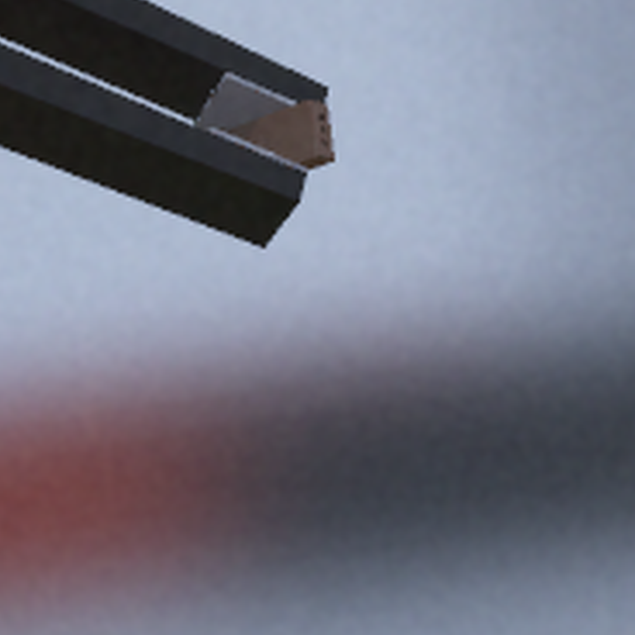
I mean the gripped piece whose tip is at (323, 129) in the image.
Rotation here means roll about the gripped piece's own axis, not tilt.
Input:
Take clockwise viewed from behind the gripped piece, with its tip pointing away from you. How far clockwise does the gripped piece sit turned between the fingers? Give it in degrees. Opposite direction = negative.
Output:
29
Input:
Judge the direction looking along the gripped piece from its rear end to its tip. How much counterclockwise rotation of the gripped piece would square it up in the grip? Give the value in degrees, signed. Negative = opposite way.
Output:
29
